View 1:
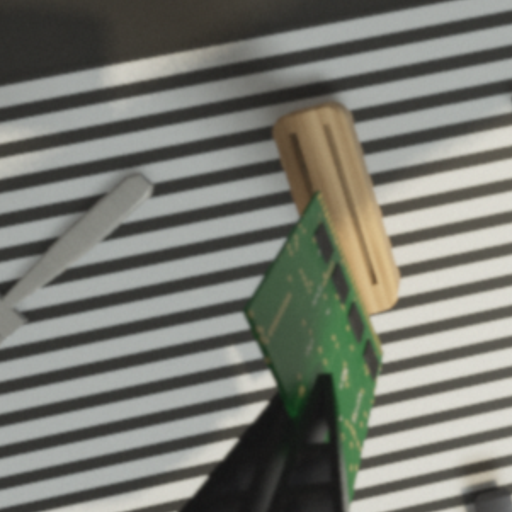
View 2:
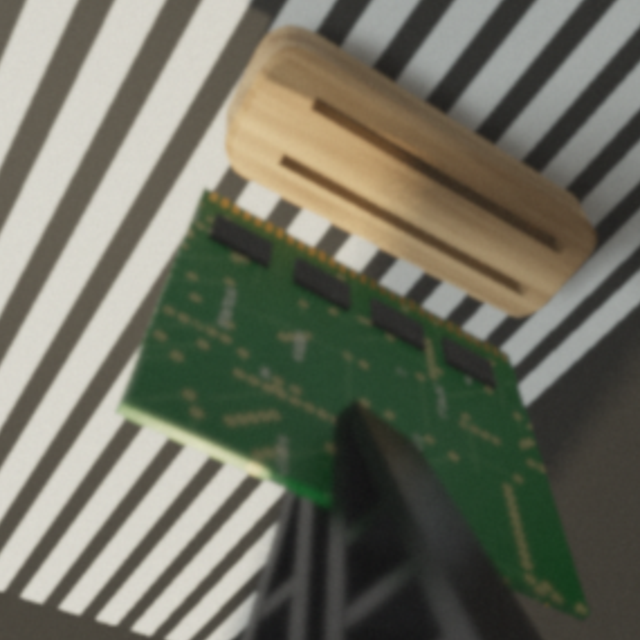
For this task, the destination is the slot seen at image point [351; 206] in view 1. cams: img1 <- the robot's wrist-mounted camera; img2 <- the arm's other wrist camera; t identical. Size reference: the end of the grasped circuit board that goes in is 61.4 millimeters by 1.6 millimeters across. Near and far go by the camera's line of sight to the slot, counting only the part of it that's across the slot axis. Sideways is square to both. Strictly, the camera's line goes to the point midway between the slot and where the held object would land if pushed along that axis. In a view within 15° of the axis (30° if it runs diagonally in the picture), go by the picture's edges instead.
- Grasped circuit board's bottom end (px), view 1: (351, 275)
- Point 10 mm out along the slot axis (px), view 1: (346, 213)
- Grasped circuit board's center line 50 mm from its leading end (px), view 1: (313, 379)
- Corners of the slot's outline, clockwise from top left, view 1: (322, 125), (329, 123), (378, 283), (371, 285)
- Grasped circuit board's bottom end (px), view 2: (363, 278)
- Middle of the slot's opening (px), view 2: (413, 230)
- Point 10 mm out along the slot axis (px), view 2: (420, 256)
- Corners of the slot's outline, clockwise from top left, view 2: (284, 153), (530, 288), (522, 296), (278, 164)
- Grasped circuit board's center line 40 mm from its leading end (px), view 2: (369, 402)
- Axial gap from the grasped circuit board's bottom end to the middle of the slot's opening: 29.6 mm
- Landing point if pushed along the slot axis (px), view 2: (348, 196)
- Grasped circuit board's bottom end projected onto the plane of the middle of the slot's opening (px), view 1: (363, 246)
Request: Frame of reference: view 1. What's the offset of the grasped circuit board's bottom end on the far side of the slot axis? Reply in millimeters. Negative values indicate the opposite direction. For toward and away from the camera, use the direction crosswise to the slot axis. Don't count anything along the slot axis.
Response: +11.4
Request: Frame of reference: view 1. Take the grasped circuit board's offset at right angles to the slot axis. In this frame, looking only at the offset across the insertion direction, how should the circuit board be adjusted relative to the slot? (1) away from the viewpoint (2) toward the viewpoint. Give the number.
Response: 2
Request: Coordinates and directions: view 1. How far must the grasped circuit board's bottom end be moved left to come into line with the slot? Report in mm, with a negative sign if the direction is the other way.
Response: +10.9
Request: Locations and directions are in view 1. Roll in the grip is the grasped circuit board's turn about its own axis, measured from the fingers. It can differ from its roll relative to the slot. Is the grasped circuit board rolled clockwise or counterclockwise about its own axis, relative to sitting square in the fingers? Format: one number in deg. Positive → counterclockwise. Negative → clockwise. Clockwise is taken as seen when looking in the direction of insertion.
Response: +11
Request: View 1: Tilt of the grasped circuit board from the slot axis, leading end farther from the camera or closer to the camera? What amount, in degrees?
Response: Closer, 9°
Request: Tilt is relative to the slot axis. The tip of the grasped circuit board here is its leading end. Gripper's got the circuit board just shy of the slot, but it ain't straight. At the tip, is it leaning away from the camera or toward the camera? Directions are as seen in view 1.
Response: Toward
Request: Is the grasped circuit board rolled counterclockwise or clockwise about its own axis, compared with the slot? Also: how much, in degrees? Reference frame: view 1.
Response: Counterclockwise, 1°
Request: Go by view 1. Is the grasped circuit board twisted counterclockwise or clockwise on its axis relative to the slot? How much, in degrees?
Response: Counterclockwise, 1°
